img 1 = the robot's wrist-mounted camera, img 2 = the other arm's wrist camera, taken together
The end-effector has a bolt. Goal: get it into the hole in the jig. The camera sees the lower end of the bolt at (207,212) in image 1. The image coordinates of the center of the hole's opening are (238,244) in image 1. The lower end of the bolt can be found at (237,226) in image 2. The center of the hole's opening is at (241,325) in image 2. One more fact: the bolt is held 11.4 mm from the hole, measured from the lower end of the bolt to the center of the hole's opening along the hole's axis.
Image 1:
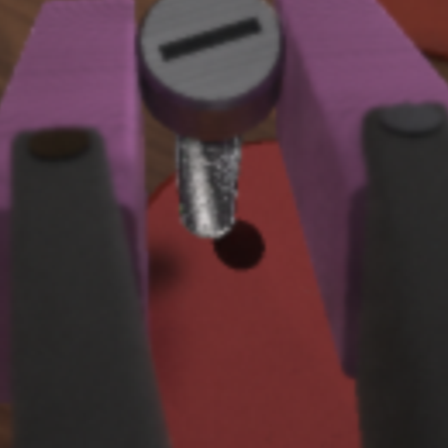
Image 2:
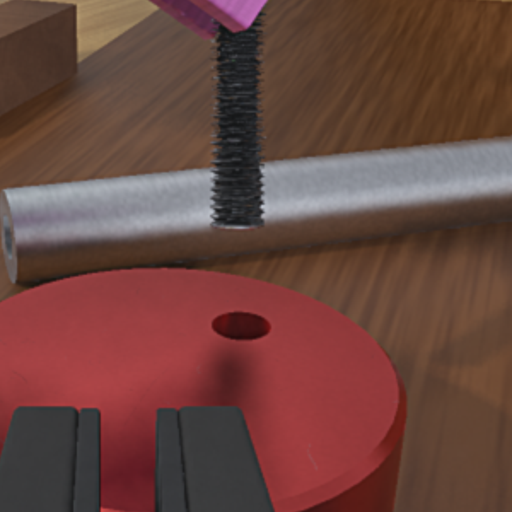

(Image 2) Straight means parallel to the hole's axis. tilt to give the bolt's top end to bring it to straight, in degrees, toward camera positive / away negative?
+16°
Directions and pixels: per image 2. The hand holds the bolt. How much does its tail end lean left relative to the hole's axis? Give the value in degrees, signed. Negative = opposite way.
3
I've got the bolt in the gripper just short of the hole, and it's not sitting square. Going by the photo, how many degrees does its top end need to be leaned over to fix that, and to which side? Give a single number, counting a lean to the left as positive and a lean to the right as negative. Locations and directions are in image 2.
-3°
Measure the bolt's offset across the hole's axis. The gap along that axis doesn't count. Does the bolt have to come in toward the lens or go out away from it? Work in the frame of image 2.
in
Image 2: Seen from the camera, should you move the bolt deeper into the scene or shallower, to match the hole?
Shallower
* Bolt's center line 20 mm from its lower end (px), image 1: (208,150)
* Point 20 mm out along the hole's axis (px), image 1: (285,193)
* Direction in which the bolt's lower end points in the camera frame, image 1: [0.00, 0.51, 0.86]
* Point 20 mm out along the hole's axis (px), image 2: (248,192)
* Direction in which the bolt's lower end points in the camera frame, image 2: [0.02, 0.98, 0.19]
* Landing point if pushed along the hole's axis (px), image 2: (233,297)
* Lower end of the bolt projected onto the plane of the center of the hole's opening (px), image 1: (185,240)
